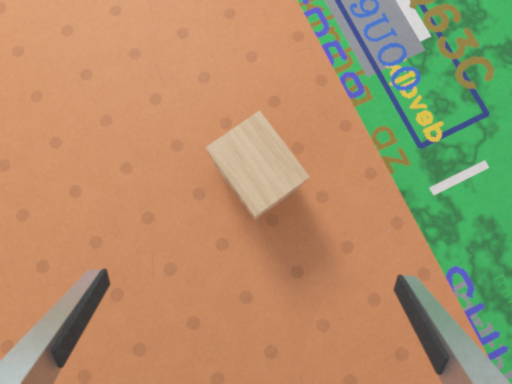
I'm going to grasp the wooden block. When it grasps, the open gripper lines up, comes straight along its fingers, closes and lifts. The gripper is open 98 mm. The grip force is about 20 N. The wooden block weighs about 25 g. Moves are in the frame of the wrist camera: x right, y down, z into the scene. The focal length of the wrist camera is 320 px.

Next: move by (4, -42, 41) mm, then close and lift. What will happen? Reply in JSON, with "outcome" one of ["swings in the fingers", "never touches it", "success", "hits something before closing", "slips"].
{"outcome": "success"}

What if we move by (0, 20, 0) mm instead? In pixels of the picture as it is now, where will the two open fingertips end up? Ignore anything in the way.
(109, 333) and (395, 338)

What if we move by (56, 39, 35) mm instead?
(269, 343) and (486, 347)

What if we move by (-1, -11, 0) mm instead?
(105, 244) and (391, 250)
